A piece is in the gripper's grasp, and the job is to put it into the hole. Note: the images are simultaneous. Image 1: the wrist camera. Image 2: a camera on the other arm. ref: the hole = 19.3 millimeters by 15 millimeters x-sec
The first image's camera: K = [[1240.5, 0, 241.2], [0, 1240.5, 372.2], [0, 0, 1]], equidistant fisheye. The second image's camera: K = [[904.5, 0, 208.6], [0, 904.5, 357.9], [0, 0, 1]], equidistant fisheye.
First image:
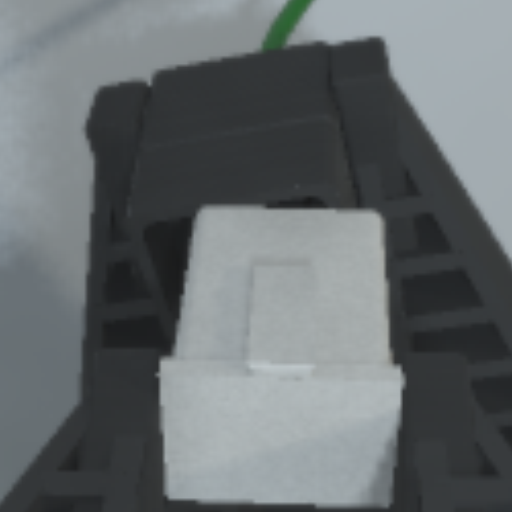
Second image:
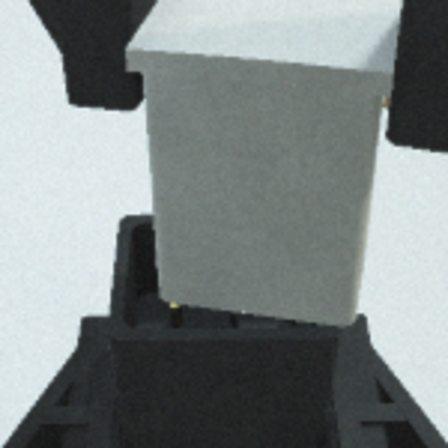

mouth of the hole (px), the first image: [246, 266]
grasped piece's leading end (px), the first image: [288, 265]
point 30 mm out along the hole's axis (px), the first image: [235, 484]
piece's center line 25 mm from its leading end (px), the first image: [280, 429]
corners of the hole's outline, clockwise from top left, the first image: [138, 225], [324, 194], [350, 305], [176, 331]
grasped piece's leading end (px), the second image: [267, 267]
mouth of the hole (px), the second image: [223, 271]
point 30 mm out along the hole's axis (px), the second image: [220, 2]
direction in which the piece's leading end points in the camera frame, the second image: [0.02, 0.69, 0.72]
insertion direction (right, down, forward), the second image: [0.02, 0.64, 0.77]
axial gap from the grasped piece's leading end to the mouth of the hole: 1 mm
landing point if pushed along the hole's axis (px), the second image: [267, 272]
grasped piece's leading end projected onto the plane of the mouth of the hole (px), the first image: [288, 261]
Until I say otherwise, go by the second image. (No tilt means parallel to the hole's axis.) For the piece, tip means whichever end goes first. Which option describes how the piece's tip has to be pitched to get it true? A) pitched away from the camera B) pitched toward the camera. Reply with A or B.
A
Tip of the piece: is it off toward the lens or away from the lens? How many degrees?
Toward the lens, 4°
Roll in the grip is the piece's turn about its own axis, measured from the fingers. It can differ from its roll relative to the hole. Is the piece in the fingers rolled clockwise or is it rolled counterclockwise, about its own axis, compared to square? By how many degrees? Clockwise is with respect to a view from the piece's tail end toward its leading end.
0 degrees
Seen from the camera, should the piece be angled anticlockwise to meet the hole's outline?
Yes
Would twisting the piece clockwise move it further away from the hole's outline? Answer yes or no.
Yes
